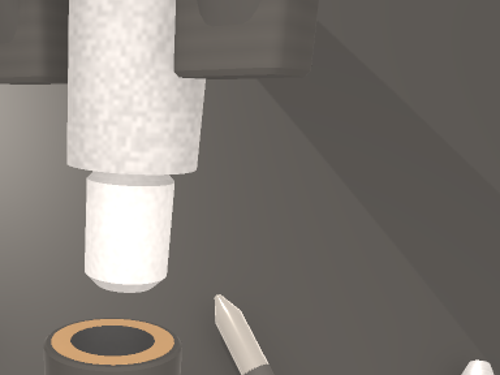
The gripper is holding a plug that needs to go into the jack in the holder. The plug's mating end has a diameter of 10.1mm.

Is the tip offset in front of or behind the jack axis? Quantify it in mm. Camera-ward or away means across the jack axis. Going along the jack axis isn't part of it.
0 mm
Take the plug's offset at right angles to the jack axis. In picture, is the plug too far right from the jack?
Yes
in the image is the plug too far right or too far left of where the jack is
too far right
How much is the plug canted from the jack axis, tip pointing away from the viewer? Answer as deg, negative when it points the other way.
+2
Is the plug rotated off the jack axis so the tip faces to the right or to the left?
Left
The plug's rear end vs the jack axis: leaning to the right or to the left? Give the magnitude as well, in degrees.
Right, 2 degrees
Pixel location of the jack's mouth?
(112, 339)
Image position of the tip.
(124, 283)
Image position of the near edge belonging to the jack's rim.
(112, 356)
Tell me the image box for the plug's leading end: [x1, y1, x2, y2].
[96, 275, 153, 292]
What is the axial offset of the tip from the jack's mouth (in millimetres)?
7 mm
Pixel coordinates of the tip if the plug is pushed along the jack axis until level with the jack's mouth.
(124, 338)
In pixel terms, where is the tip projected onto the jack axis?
(112, 284)
